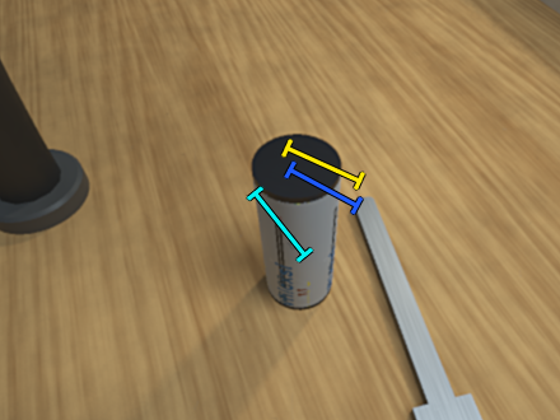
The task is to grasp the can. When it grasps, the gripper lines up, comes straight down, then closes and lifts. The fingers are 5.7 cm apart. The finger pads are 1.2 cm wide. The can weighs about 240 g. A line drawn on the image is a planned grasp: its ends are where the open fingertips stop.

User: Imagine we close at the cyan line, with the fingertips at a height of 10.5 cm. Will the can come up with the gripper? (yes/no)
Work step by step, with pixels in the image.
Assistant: Open fingertips: (255, 193) and (304, 254)
Way in: a finger hits the can at (260, 156).
Answer: no
